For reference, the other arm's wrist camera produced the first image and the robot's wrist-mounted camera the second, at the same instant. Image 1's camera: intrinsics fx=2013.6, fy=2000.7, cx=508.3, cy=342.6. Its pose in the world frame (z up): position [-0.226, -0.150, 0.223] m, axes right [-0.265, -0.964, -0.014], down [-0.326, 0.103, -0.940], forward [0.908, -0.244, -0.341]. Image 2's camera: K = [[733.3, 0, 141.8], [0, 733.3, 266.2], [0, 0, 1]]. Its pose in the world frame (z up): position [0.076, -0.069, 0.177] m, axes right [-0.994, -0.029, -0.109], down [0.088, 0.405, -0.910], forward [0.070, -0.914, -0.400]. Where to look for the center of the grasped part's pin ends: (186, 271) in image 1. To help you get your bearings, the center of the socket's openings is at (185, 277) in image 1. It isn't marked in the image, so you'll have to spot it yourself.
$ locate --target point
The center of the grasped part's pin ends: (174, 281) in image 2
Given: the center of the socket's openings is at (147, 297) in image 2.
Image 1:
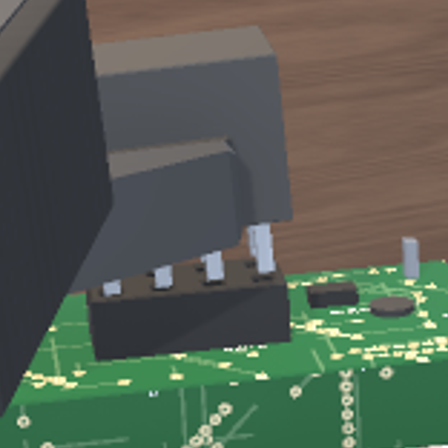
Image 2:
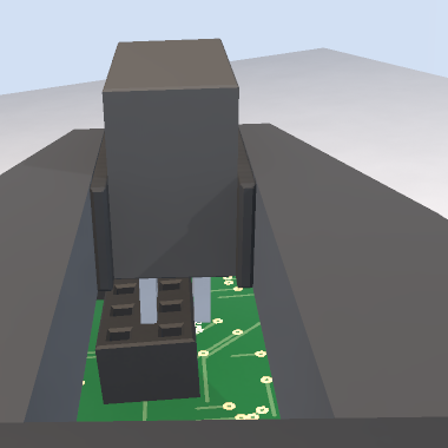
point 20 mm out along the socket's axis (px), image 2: (133, 183)

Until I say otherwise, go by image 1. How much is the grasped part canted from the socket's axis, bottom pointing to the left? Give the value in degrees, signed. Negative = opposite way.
-3

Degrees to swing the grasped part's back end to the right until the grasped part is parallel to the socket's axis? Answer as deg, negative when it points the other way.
3
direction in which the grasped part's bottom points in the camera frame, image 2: [0.04, 0.89, 0.45]

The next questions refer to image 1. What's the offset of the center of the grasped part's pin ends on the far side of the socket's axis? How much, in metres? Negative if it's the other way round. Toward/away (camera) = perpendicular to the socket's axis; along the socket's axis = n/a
-0.0048

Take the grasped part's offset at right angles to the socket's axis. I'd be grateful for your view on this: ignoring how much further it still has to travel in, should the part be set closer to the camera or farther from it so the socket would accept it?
farther

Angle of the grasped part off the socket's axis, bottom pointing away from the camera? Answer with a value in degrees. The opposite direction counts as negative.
4
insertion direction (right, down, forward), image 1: [0.01, 0.94, 0.34]
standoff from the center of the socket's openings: 0.0025 m
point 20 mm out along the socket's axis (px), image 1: (176, 157)
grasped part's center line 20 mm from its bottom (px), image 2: (172, 166)
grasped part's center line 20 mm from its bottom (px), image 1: (171, 151)
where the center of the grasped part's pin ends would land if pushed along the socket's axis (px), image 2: (176, 295)
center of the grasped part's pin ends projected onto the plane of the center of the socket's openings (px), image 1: (187, 286)
